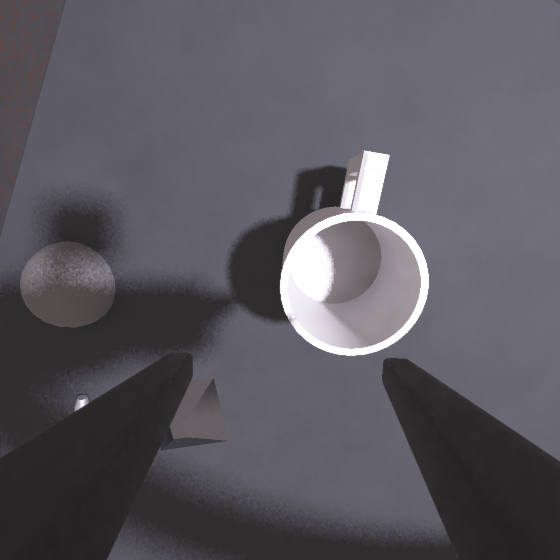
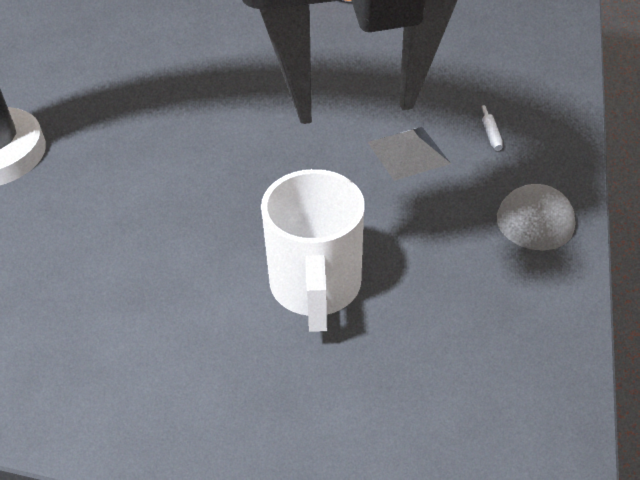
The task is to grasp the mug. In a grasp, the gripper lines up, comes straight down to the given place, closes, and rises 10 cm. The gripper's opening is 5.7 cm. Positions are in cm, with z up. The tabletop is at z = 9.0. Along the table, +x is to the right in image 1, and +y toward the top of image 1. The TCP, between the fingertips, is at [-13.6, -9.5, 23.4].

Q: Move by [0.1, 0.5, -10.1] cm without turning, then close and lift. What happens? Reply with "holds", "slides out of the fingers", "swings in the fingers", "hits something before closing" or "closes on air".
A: holds

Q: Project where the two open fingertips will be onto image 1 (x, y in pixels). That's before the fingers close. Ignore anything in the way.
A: [240, 275] and [340, 277]

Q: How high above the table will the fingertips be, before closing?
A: 4.2 cm
